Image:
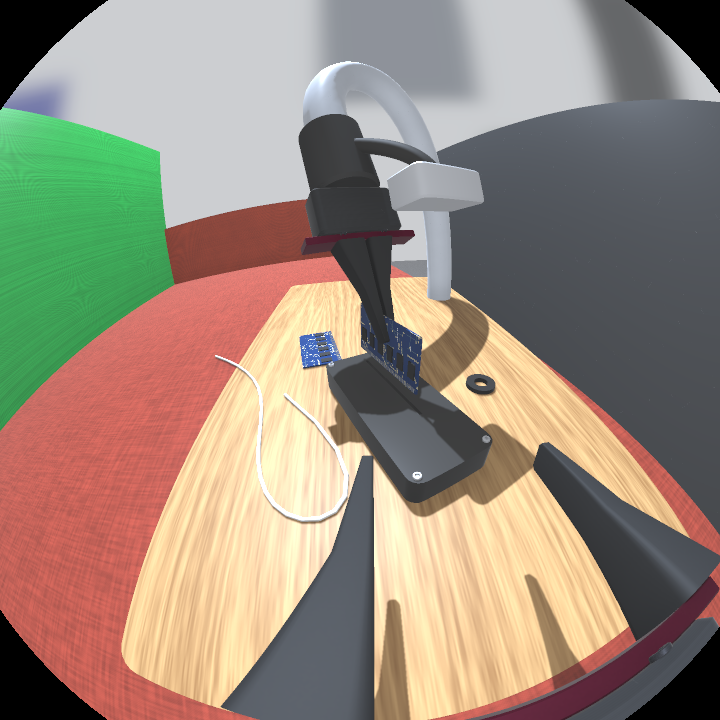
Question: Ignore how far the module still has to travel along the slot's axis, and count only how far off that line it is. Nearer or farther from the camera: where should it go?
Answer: nearer

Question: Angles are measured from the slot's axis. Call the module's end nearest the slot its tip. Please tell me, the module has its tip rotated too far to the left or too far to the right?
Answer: Too far to the left.

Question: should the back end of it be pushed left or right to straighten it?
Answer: left

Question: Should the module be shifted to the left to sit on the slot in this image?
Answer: No
